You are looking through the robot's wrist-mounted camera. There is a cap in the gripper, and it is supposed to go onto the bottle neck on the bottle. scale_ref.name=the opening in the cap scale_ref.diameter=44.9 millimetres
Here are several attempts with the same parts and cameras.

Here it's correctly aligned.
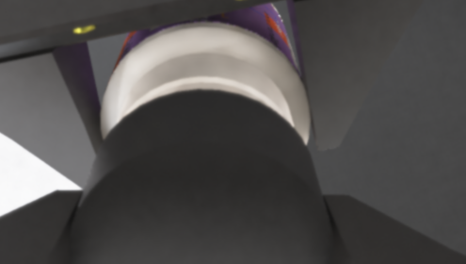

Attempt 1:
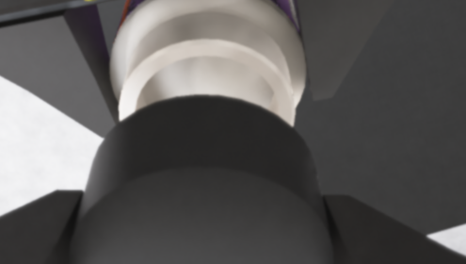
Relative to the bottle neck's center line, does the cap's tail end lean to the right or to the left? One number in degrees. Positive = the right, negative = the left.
0

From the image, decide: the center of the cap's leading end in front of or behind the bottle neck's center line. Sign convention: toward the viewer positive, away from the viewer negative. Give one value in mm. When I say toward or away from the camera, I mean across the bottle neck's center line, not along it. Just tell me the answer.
0

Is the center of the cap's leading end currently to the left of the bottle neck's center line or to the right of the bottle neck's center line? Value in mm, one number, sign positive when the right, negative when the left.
0

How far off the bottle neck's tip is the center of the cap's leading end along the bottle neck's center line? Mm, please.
24 mm

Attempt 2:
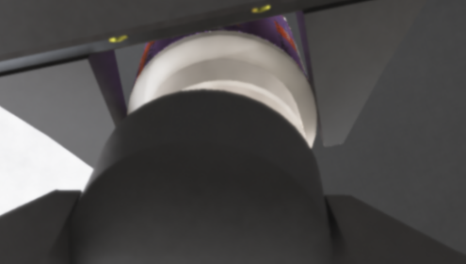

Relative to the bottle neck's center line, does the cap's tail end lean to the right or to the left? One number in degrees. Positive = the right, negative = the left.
-4

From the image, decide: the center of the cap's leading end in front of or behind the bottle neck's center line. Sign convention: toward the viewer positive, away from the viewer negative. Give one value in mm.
+7

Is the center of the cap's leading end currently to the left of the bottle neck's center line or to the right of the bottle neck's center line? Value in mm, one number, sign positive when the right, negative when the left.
-4

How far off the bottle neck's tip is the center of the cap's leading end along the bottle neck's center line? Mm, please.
24 mm

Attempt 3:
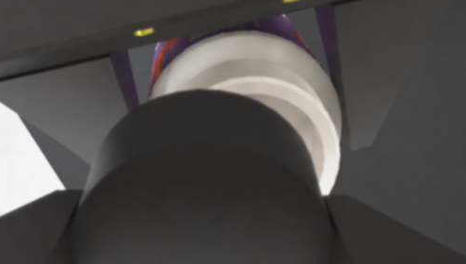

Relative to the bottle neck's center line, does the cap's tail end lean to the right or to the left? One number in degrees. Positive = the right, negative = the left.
-3

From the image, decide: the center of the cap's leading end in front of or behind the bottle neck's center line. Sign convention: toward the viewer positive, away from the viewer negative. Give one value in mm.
+4

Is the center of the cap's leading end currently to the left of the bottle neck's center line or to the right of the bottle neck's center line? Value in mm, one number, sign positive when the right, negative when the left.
-12

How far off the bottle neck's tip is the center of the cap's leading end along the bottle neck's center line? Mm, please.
17 mm

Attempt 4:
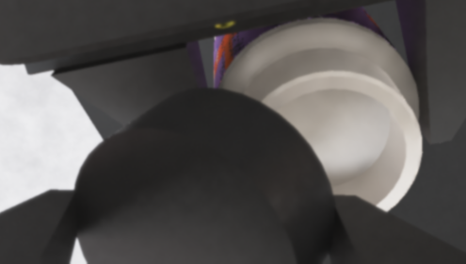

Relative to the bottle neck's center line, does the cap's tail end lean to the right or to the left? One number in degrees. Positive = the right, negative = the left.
-27

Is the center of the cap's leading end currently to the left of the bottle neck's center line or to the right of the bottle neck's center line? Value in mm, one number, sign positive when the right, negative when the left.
-24

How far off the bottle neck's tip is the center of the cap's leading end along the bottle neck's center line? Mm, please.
13 mm

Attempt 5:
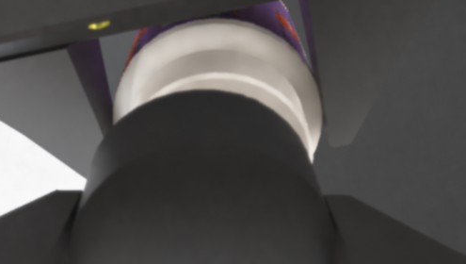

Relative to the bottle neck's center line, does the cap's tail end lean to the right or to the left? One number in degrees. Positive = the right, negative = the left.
+2

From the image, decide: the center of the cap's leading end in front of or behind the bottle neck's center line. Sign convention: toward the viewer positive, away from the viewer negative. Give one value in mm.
-1

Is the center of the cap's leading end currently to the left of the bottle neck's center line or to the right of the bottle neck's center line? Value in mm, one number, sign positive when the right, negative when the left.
-4

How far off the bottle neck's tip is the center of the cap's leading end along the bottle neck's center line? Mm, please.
10 mm

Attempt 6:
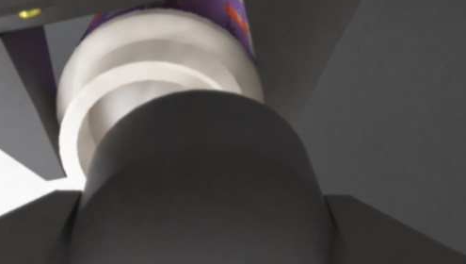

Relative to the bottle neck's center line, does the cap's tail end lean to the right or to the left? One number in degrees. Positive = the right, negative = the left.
+3

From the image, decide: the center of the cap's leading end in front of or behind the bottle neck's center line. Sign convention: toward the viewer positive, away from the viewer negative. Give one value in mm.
-1

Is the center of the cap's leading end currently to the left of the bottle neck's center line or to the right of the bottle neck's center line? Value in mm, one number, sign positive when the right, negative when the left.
+11

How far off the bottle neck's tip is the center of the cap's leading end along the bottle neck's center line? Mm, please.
12 mm
